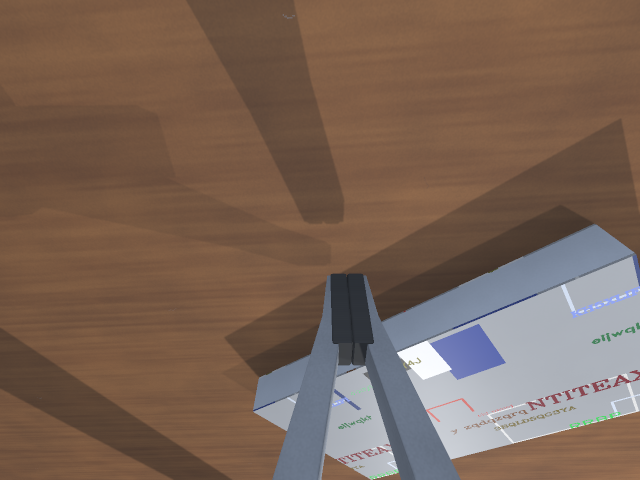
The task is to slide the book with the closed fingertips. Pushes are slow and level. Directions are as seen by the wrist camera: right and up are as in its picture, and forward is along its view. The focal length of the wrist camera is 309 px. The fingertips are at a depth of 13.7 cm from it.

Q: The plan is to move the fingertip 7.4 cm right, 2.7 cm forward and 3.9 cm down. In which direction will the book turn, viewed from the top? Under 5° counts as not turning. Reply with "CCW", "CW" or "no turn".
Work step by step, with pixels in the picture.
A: The push goes from (346, 284) to (482, 352).
In the picture, it goes mostly right.
The center of mass is at (449, 389). Projected to the push's height, it's at (451, 395).
The push's line passes above the center of mass.
Pushing right, above the center of mass, turns it clockwise.
Answer: CW

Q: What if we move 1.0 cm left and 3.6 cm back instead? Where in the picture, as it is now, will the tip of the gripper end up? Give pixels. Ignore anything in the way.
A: (325, 301)

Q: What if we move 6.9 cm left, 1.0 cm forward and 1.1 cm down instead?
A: (199, 306)
